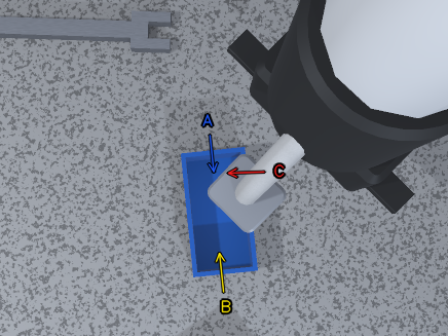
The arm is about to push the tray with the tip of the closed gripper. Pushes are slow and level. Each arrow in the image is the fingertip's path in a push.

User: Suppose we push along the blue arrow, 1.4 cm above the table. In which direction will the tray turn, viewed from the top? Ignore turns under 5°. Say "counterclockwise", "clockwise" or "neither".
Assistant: neither
